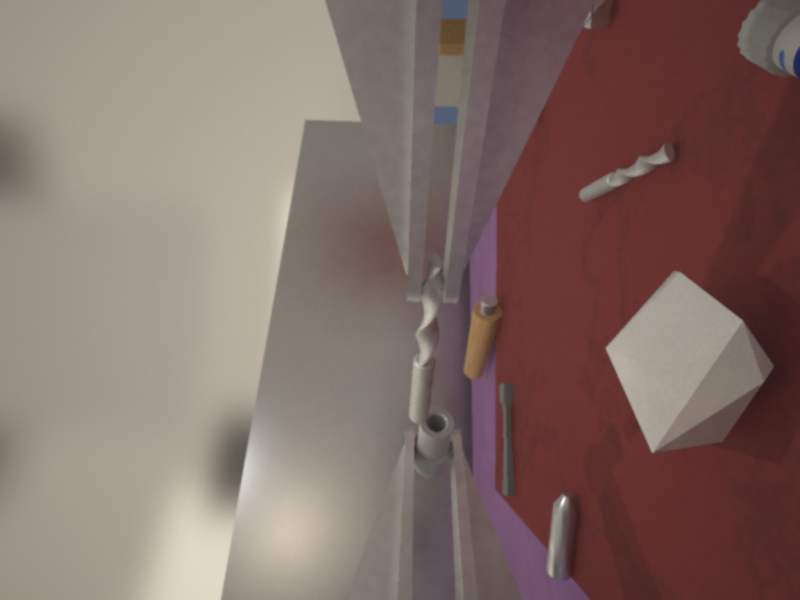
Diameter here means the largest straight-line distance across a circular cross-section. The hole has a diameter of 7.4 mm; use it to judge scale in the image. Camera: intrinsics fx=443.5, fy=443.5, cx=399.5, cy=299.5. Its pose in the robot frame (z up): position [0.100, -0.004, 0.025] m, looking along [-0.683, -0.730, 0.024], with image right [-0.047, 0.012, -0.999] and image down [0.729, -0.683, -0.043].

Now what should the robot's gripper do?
Tilt the grasped drill bit's back end 4° nearer to the camera, pivoting on its leading end. Move the grasped drill bit 7.2 mm to the right and 3.0 mm further from the camera. Then push it straight in.
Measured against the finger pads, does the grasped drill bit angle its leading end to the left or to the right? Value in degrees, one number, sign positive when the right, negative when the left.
0
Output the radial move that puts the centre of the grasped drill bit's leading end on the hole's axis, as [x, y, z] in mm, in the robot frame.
[-2.1, -0.1, -7.5]
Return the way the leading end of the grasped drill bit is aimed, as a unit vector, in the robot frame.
[0.07, -1.00, 0.02]
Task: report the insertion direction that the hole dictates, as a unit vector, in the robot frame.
[0.00, -1.00, 0.01]
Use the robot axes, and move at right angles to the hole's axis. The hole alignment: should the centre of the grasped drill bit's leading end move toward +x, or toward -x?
-x
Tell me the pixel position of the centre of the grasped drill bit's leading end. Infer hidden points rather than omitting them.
(418, 416)
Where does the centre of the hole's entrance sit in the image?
(436, 422)
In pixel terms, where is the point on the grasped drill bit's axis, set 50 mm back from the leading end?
(428, 322)
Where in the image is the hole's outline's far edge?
(438, 413)
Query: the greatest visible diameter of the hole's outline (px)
19 px
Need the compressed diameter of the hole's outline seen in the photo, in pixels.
17 px
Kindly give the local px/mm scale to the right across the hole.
2.6
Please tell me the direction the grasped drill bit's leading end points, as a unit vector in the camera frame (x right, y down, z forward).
[-0.03, 0.73, 0.68]
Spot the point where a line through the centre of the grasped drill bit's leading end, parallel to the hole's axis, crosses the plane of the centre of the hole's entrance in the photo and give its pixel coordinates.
(417, 426)
